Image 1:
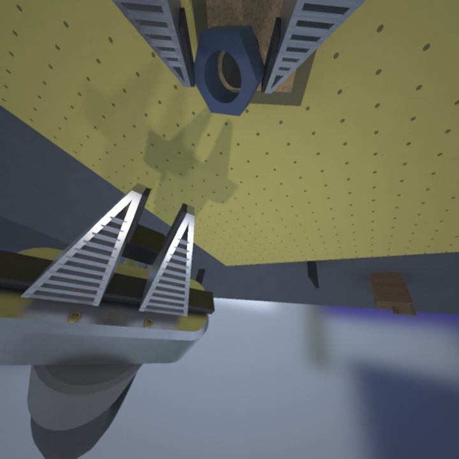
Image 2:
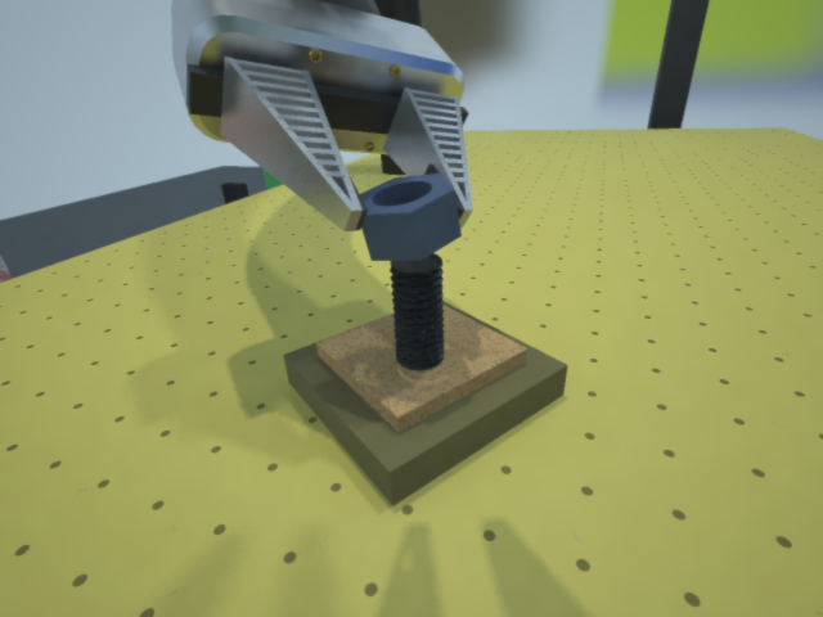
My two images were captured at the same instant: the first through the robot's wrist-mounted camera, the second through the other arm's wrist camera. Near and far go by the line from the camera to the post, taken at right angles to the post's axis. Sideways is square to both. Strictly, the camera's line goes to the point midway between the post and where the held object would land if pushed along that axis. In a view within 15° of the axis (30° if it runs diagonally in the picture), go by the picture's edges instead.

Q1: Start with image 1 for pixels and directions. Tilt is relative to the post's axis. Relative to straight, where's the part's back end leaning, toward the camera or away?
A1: It's leaning away from the camera.

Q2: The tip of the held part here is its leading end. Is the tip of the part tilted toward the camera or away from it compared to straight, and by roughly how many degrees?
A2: Toward the camera, 7°

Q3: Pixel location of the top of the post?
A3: [237, 68]

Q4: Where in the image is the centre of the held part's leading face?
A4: [234, 69]

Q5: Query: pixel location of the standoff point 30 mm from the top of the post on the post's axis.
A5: [227, 87]

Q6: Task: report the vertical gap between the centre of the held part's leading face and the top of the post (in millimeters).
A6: 7.9

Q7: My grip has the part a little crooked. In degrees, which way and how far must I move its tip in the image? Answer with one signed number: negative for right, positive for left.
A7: 10°

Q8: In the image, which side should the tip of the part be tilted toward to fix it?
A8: Left

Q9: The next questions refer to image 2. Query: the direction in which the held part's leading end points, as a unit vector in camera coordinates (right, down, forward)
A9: [0.21, 0.80, 0.56]

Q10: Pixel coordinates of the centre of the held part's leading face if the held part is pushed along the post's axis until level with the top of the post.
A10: [413, 258]

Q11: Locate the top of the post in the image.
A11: [416, 259]

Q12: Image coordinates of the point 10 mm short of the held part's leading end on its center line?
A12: [406, 212]

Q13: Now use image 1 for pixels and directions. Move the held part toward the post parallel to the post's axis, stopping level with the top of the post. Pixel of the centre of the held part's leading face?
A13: [236, 65]

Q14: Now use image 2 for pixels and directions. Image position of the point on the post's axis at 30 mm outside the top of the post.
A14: [412, 175]

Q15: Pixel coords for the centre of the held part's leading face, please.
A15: [412, 238]

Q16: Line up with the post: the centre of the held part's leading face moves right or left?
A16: Right
